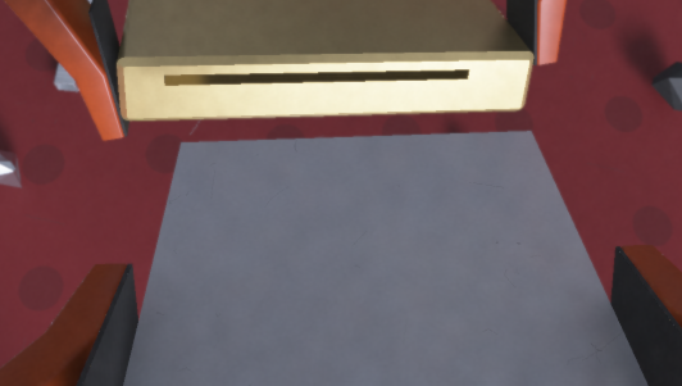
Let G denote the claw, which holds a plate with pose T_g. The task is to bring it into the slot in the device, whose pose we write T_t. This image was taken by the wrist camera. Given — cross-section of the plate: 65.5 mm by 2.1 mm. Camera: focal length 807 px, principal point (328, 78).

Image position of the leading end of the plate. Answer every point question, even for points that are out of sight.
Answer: (356, 140)
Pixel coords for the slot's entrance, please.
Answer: (320, 77)
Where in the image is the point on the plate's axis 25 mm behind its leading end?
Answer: (365, 226)
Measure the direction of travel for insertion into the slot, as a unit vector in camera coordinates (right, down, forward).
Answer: [-0.14, -0.48, 0.86]
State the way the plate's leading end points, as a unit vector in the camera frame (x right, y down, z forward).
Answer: [-0.03, -0.48, 0.88]
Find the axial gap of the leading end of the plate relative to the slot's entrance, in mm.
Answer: 25.4
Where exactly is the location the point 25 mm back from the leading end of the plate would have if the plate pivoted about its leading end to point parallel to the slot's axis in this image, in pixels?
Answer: (382, 226)
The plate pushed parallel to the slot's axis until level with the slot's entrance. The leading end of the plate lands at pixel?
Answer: (336, 75)
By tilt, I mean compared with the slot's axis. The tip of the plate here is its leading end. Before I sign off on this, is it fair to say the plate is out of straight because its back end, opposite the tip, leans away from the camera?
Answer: No
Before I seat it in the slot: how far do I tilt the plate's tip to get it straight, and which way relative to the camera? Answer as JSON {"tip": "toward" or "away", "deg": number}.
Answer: {"tip": "toward", "deg": 2}
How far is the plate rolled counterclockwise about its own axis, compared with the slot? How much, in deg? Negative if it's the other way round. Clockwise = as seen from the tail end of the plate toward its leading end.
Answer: 4
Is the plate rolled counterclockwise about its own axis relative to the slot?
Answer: yes
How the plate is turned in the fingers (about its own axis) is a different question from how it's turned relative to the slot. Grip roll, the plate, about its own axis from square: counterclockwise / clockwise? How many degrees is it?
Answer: 0°
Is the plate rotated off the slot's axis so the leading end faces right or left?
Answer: right
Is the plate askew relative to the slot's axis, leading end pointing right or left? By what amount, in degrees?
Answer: 6° right
